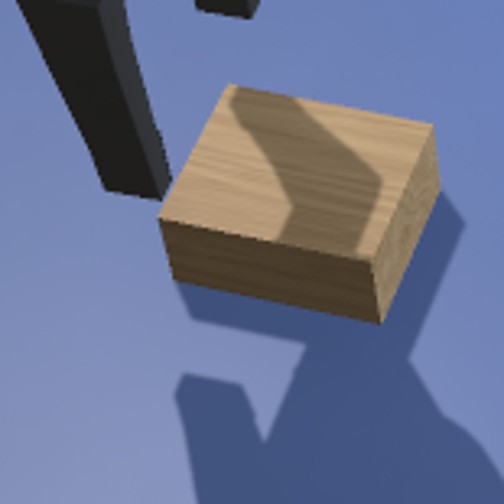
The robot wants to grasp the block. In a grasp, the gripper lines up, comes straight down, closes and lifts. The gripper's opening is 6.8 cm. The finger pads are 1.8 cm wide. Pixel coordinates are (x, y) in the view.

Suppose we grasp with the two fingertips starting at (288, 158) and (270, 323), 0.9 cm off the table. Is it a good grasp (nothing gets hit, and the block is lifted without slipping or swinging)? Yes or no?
No
